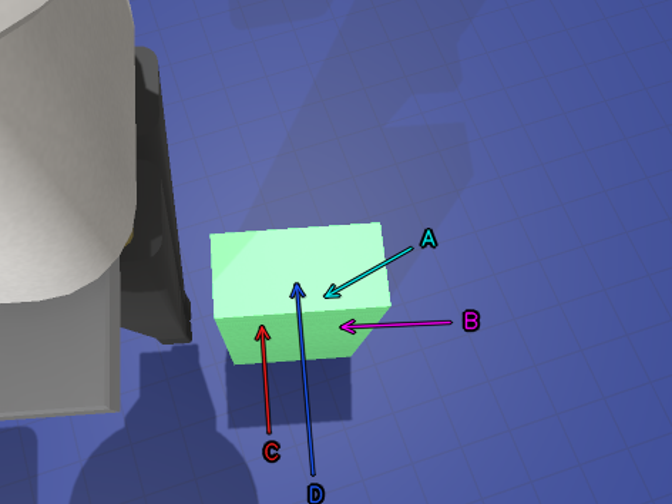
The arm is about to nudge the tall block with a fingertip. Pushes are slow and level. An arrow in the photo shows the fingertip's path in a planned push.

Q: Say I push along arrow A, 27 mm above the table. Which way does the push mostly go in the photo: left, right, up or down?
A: left

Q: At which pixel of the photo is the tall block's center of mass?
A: (293, 306)

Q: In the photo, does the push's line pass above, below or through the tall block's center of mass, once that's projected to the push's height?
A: Through it

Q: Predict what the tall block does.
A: It slides along with almost no turn.
